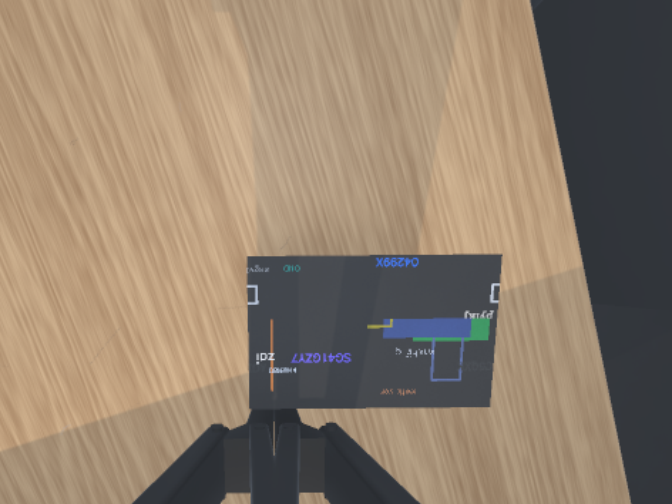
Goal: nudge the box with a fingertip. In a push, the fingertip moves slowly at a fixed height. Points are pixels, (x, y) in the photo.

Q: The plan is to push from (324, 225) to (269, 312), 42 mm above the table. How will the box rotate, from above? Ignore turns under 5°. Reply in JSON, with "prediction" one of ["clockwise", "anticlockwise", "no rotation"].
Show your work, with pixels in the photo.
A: In the photo, it goes mostly down.
The center of mass is at (345, 318).
The push's line passes left of the center of mass.
Pushing down, left of the center of mass, turns it counterclockwise.
Answer: {"prediction": "anticlockwise"}
